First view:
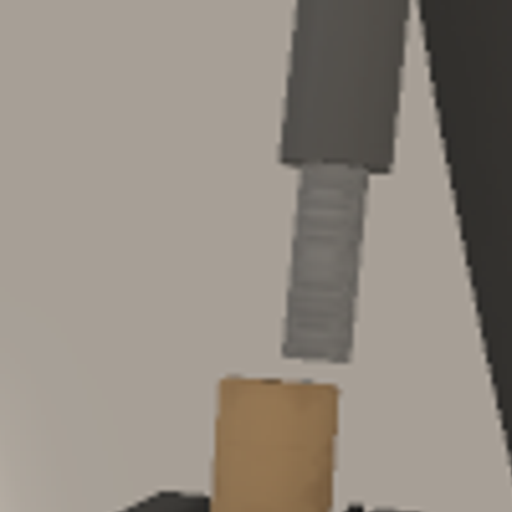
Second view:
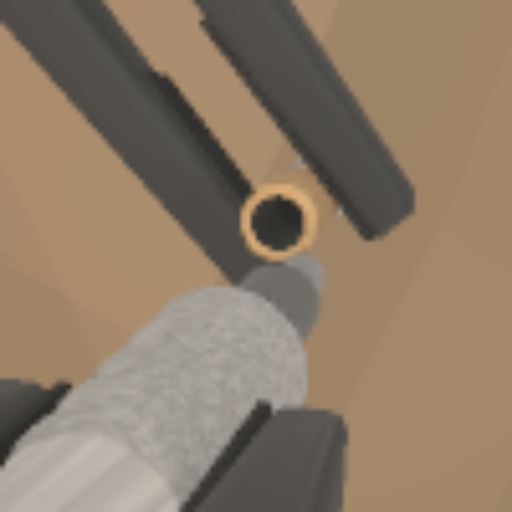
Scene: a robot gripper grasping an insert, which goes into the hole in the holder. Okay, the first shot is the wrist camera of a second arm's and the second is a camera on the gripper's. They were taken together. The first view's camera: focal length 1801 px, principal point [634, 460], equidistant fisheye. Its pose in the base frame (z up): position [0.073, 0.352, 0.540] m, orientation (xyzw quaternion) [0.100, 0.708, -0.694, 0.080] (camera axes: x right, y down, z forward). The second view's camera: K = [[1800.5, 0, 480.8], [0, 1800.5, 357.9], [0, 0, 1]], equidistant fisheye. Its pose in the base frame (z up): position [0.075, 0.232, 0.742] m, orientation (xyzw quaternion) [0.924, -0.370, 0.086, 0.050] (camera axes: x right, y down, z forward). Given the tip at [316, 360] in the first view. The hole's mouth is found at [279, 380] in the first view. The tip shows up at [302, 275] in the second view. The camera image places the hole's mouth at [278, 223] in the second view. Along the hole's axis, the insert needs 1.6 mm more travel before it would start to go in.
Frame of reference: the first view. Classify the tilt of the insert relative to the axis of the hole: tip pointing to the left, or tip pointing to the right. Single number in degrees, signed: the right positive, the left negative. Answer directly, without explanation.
-1

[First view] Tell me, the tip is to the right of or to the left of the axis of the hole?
Right

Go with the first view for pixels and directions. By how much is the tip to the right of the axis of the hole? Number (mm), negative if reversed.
2.5

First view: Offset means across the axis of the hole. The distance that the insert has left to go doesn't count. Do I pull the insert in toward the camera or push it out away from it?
Pull it in toward the camera, 5.6 mm.

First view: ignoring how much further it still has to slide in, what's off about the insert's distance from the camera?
it's too far

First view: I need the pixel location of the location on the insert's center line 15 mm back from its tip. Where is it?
[336, 157]

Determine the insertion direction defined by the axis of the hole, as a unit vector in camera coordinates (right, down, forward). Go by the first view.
[-0.08, 1.00, 0.04]

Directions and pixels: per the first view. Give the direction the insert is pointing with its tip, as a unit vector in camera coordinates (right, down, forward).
[-0.09, 0.99, 0.04]

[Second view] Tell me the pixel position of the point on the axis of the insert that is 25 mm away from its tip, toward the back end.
[257, 329]

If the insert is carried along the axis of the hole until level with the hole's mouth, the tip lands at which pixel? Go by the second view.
[305, 273]

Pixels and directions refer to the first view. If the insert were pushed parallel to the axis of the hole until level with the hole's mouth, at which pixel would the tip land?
[314, 382]
